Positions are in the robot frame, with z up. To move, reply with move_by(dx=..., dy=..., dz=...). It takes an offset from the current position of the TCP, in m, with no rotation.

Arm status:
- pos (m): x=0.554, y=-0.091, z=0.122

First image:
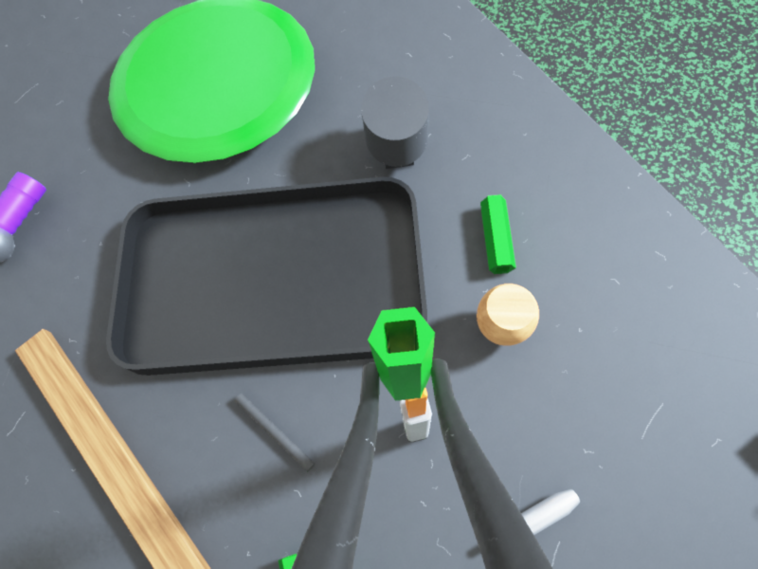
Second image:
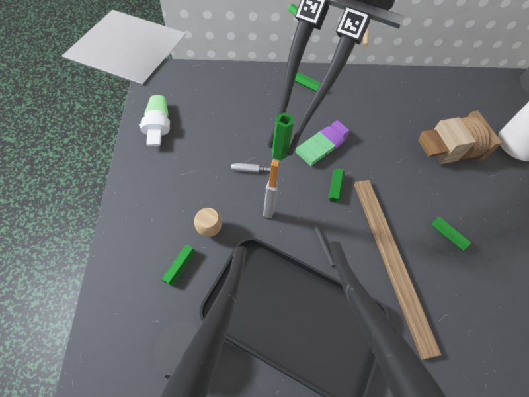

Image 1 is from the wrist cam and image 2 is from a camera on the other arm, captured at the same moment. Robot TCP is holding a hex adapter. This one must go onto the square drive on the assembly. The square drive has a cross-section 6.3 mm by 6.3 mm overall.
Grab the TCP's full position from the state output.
x=0.554, y=-0.091, z=0.122
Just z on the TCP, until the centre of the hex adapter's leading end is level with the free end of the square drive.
move_by(dx=0.000, dy=0.000, dz=-0.014)
